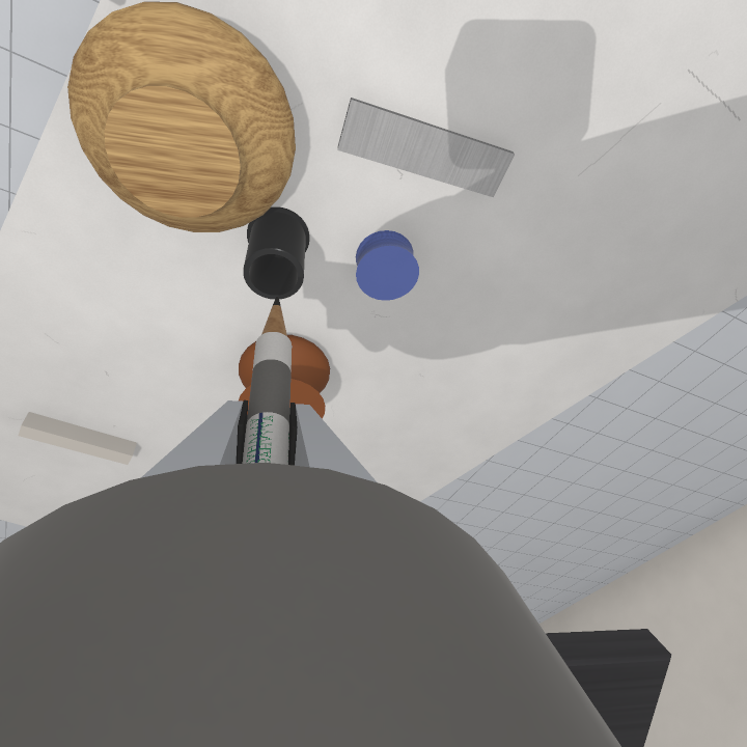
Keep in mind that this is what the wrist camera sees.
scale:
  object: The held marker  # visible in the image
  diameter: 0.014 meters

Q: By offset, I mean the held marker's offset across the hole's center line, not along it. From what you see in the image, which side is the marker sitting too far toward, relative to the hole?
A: The right
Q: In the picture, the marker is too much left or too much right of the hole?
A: Too much right
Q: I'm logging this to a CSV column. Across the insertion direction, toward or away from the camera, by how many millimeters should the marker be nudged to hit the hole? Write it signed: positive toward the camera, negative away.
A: 3.6
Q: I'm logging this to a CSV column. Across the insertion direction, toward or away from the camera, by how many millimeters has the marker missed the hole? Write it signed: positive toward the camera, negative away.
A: -3.6
